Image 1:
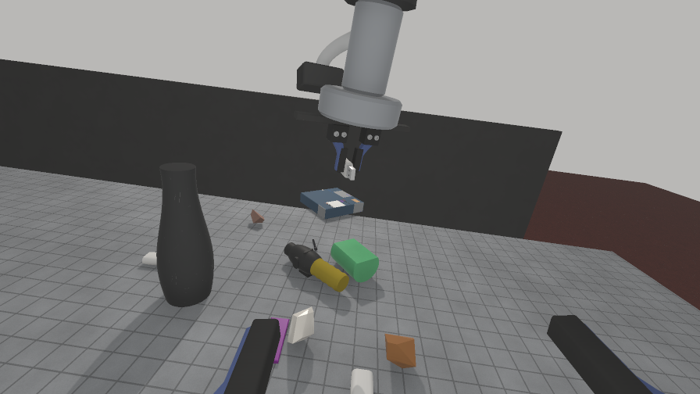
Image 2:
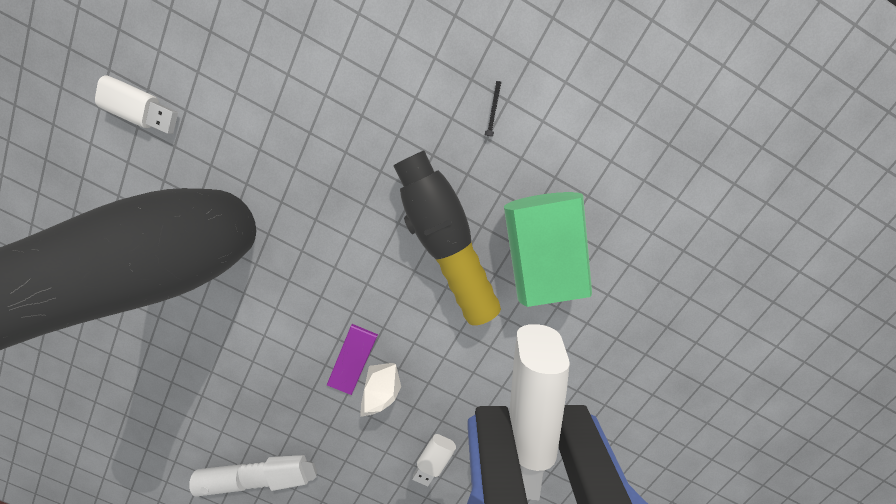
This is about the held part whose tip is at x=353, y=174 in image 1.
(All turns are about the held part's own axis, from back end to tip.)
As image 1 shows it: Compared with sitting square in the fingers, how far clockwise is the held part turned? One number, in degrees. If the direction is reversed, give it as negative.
-6
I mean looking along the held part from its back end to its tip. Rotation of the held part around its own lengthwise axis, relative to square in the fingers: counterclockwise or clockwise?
clockwise
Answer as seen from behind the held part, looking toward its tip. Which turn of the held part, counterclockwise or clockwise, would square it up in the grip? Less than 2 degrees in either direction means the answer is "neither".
counterclockwise
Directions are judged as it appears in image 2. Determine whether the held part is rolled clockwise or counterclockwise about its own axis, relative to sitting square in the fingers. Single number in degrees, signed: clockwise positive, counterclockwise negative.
6
